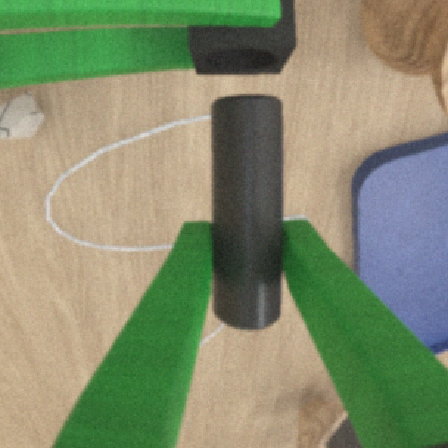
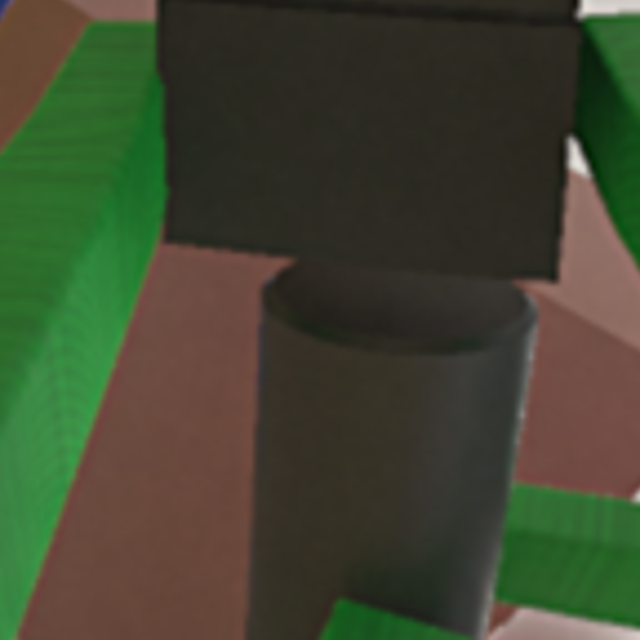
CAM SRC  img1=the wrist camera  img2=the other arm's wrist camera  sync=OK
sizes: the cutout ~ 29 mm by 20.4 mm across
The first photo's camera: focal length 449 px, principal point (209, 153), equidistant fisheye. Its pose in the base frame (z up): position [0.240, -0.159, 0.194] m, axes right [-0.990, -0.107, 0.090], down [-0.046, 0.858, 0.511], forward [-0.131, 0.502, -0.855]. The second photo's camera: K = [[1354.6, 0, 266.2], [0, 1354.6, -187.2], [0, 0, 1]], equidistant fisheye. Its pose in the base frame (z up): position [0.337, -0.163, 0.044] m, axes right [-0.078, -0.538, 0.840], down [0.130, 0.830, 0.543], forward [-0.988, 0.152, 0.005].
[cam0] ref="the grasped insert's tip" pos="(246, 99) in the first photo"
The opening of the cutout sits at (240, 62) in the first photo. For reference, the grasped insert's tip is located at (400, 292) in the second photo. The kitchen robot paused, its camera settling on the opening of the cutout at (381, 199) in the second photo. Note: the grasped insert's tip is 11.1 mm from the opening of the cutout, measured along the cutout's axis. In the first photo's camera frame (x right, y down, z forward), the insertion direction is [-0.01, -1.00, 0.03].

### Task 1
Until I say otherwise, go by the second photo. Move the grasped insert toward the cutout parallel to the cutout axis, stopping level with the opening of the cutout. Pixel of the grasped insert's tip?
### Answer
(404, 195)

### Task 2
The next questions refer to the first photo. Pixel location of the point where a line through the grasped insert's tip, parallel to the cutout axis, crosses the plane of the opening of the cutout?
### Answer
(245, 60)

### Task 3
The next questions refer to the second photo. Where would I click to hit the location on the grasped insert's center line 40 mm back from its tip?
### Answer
(370, 579)

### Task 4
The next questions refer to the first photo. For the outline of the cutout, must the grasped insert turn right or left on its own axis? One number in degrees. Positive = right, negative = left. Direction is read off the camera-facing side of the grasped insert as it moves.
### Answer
-5.5

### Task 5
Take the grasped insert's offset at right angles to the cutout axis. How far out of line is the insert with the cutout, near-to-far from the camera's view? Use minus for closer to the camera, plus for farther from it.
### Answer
-2 mm

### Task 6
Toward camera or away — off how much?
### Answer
2 mm toward the camera.

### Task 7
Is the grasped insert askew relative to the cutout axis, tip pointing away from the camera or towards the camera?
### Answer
towards

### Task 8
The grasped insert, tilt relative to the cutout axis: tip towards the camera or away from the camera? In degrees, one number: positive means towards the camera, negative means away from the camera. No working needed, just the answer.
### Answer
+2.4

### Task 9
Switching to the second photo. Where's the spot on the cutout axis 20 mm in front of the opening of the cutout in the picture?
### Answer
(375, 369)

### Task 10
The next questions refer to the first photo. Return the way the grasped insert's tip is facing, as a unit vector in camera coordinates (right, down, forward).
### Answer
[-0.01, -1.00, -0.01]

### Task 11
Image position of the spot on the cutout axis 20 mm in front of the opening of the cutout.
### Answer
(241, 132)

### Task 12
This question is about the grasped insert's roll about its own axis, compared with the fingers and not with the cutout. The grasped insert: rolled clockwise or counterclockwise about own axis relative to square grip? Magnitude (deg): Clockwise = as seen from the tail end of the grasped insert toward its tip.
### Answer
clockwise, 4.5°

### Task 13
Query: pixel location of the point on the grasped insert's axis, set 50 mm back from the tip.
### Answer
(246, 277)
